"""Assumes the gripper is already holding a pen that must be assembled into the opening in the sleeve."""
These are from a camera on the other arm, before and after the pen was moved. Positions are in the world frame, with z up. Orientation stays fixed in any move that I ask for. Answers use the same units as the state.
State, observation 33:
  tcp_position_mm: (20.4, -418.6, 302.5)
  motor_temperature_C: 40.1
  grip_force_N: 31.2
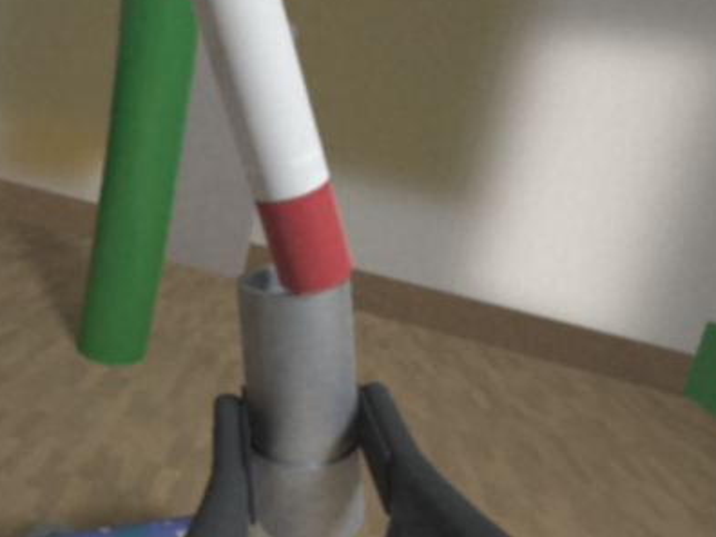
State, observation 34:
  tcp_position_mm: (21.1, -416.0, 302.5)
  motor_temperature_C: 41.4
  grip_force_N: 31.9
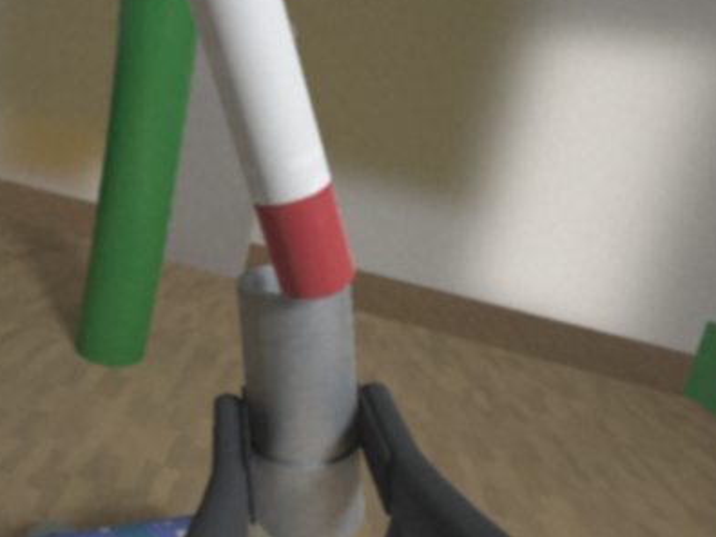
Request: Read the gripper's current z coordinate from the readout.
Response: 302.5
